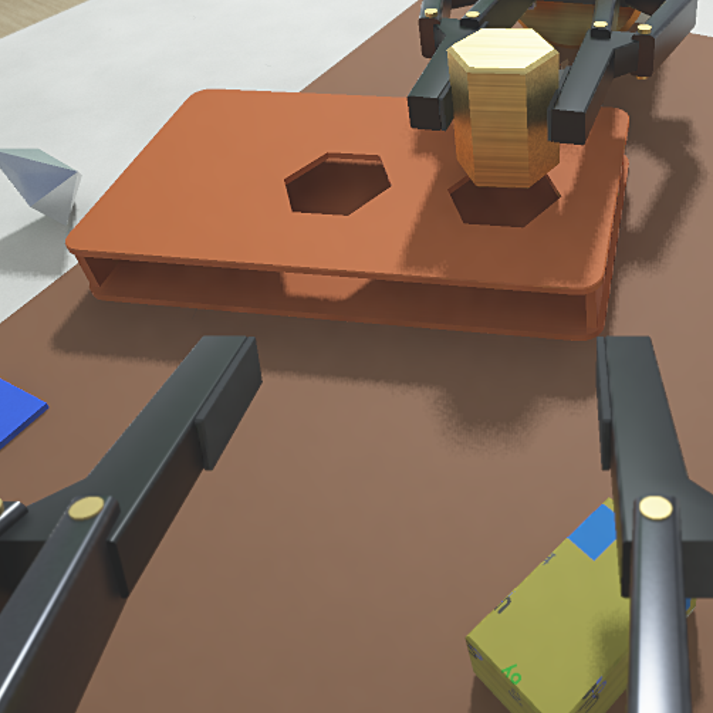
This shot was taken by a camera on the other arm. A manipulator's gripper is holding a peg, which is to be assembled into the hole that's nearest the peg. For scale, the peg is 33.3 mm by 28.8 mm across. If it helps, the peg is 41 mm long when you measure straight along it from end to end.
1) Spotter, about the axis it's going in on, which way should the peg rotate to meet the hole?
Clockwise

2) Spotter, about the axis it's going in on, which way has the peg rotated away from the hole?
Counterclockwise

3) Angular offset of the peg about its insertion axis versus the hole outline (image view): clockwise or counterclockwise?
counterclockwise

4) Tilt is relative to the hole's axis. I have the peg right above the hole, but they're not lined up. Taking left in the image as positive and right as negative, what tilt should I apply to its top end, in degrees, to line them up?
2°

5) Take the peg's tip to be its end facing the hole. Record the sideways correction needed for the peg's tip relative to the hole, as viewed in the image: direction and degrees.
Right, 2°

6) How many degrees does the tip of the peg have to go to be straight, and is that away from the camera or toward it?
4°, away from the camera

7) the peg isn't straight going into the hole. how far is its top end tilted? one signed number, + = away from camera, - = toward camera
+4°

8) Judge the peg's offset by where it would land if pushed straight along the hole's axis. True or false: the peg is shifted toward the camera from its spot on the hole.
False

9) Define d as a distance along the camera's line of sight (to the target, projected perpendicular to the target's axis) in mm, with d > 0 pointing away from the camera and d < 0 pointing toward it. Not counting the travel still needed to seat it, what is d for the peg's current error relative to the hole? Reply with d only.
6.3

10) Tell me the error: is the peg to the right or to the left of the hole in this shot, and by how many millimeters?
To the right, 2.3 millimeters

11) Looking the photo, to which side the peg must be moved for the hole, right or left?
Left

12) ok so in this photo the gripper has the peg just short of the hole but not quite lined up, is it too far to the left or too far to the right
too far to the right
